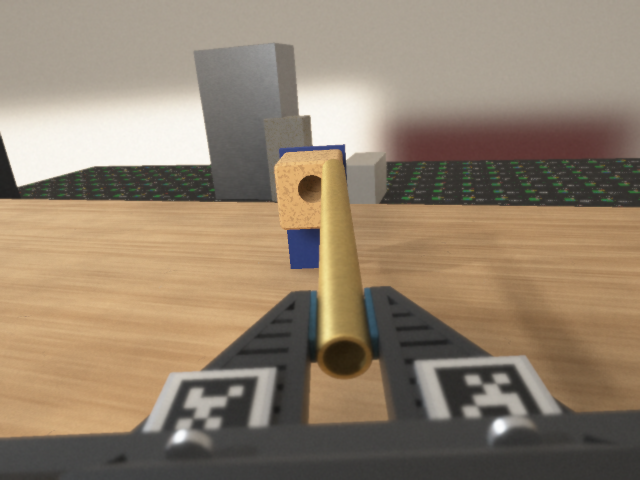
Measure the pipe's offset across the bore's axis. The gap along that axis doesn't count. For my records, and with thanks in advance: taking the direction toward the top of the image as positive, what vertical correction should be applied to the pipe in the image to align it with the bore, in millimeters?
-9.2 mm
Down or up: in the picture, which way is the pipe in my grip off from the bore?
up
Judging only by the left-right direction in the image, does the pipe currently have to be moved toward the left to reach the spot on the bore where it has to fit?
Yes
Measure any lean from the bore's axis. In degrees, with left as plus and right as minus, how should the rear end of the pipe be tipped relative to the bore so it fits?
+2°
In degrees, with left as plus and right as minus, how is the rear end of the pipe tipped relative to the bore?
-2°
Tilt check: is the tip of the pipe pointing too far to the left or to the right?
left
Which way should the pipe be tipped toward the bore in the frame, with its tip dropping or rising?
dropping
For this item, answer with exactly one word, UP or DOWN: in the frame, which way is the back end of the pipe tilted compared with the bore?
DOWN
